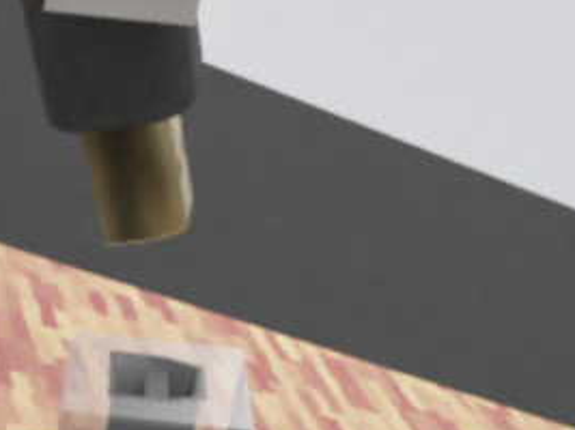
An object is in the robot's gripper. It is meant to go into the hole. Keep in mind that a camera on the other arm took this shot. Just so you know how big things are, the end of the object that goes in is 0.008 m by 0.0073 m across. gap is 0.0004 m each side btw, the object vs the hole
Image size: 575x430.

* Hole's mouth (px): (157, 377)
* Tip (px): (149, 220)
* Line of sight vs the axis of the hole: 64 degrees
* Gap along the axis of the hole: 15 mm
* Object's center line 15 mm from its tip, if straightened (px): (173, 47)
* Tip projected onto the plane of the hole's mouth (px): (128, 372)
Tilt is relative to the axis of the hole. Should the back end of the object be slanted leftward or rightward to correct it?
It should be slanted rightward.
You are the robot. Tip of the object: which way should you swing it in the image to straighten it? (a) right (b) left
b
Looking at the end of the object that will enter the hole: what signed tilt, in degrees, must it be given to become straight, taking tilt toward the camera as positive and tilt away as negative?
10°
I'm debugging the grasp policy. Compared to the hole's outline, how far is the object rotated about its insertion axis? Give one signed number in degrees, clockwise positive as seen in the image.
5°
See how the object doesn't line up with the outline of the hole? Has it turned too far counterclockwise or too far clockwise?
clockwise
